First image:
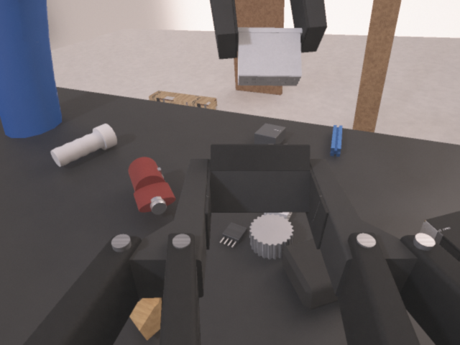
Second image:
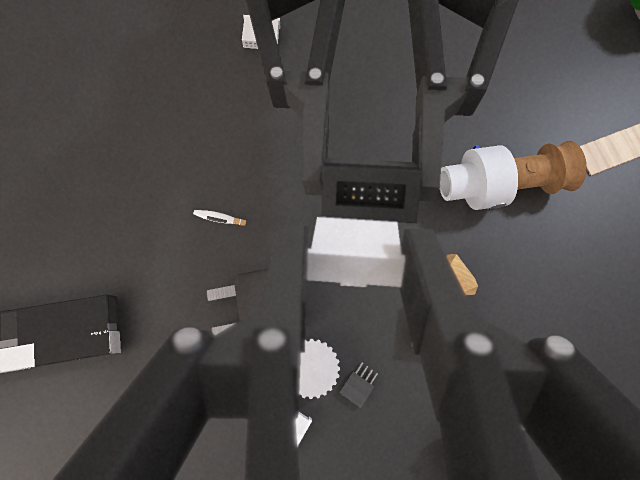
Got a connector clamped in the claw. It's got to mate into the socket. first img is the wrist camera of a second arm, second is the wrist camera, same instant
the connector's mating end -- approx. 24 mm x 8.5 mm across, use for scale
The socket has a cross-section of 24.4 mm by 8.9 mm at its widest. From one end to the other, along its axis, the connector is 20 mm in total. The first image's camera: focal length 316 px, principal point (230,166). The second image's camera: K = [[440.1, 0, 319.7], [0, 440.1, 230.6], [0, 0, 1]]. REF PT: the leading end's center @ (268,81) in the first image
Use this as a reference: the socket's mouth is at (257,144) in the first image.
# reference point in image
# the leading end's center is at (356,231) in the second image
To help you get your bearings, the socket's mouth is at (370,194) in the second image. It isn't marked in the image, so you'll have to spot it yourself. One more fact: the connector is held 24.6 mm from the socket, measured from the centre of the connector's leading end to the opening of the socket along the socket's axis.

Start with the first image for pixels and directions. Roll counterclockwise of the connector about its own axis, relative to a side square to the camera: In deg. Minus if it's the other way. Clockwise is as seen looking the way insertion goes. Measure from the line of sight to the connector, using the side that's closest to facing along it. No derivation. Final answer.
8.2

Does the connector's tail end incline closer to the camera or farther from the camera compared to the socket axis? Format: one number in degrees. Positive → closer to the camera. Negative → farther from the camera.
-14.9

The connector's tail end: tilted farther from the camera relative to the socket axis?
Yes

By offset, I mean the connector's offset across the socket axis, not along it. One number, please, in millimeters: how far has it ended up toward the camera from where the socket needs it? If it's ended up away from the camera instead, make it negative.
-7.3 mm

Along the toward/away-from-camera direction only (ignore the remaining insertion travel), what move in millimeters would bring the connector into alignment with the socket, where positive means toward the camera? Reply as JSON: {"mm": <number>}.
{"mm": 7.3}

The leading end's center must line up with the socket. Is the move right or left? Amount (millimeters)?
Left, 4.1 mm

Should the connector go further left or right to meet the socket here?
left
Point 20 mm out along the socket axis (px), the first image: (258,90)
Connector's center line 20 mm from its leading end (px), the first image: (268,35)
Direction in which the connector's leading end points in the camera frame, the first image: [-0.01, 0.98, -0.19]
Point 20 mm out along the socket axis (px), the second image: (373,207)
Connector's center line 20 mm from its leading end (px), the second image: (354,269)
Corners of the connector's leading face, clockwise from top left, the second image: (317,216), (397,221), (394,245), (316,240)
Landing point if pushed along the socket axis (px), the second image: (355,212)
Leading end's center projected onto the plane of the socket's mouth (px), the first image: (268,144)

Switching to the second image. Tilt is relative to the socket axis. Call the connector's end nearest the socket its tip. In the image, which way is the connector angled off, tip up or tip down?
Tip up

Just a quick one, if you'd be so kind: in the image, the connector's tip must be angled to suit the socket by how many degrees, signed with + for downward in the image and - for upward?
+14.9°

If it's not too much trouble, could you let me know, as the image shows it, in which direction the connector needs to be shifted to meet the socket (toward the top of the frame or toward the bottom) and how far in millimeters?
Toward the top of the frame, 6.5 mm
